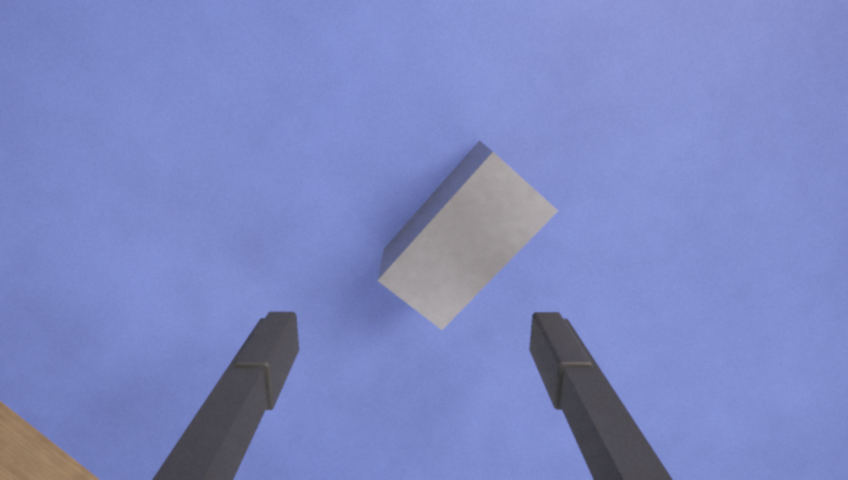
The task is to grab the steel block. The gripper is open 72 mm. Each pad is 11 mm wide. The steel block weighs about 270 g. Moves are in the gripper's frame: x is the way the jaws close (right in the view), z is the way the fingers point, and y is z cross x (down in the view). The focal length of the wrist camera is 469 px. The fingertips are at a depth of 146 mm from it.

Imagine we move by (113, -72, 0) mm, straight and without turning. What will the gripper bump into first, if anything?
The steel block

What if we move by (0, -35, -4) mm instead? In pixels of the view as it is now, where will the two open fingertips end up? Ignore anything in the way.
(286, 227) and (542, 229)

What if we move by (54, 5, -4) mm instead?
(474, 351) and (705, 351)

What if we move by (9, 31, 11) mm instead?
(336, 396) and (540, 395)

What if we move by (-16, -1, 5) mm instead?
(252, 323) and (478, 323)

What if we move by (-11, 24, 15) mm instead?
(281, 369) and (483, 369)
